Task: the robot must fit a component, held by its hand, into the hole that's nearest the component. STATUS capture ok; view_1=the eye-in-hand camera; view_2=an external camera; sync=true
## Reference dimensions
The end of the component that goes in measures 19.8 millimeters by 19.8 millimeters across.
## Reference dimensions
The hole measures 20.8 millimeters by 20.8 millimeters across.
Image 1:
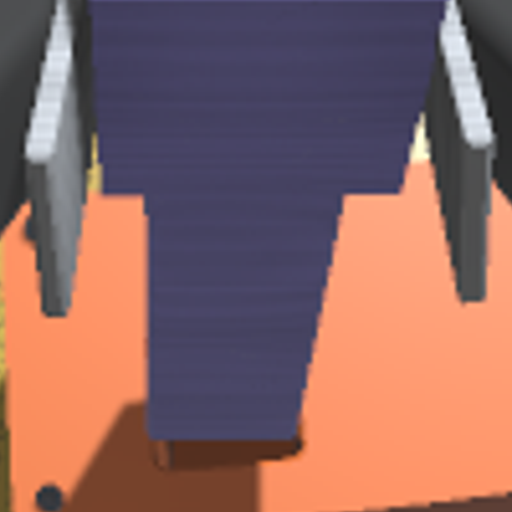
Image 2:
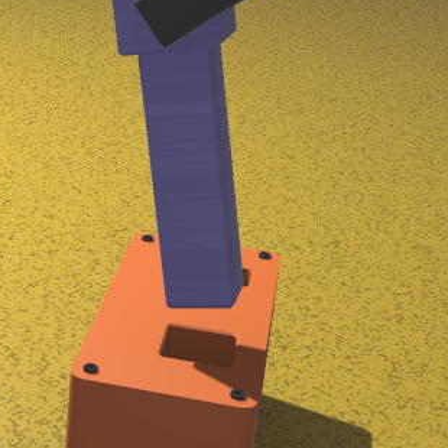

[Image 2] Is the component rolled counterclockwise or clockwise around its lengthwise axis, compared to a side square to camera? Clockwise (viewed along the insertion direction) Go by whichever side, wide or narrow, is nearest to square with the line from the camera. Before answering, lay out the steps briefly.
Across its tip, its midline runs from [176, 298] to [235, 297]
Square to the camera, that would run from [176, 300] to [235, 295]
So it's rolled about 13° clockwise
So: clockwise
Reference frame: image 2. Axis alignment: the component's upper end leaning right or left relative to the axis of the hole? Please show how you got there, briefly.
Tip at [205, 298]
50 mm back along its center line: [188, 132]
If it were straight, that would be at [224, 137]
The difference has a component of 36.4 px left
At about 3.61 px/mm, that's 36.4 / 3.61 = 10.1 mm
Its upper end leans asin(10.1 / 50) = 12° that way, so its tip points right
So: left
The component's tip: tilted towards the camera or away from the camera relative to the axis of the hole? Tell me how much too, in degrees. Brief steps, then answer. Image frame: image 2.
If it were straight, the component would be seen about 64° from end-on
It's seen about 70° from end-on
Its upper end leans 70 - 64 = 6° away from the camera, so its tip points towards the camera
So: 6° towards
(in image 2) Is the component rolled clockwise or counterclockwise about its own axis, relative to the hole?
clockwise
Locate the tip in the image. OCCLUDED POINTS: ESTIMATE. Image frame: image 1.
[220, 377]
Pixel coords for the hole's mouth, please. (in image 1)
[223, 394]
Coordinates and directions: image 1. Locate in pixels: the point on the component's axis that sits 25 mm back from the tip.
[227, 300]
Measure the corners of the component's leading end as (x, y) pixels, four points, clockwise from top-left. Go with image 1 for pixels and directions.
[156, 320], [282, 320], [287, 435], [156, 436]
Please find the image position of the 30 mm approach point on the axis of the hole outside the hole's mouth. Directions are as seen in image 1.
[216, 355]
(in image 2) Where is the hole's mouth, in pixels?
[199, 344]
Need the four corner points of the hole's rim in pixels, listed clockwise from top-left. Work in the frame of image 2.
[169, 323], [238, 334], [231, 367], [159, 355]
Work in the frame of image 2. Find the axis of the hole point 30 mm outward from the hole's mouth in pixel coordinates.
[209, 253]
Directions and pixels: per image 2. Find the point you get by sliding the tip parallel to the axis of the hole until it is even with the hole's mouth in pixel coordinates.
[200, 344]
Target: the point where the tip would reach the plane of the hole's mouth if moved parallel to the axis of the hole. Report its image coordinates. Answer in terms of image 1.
[224, 396]
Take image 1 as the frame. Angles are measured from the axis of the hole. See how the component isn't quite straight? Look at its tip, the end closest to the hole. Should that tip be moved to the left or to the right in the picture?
Right
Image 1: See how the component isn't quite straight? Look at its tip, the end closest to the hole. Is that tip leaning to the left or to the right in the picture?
Left
